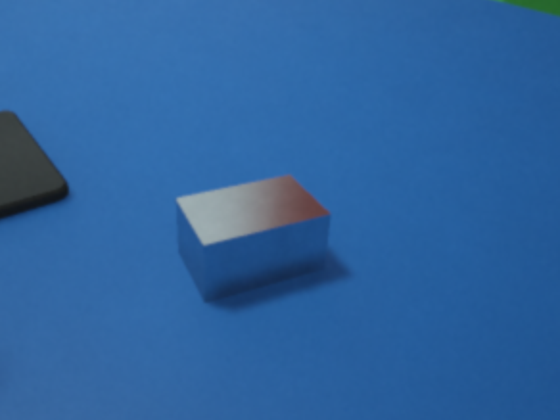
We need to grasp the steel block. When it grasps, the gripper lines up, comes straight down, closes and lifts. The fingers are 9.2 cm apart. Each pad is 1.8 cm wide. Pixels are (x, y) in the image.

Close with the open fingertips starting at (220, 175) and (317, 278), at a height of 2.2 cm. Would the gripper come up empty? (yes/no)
no
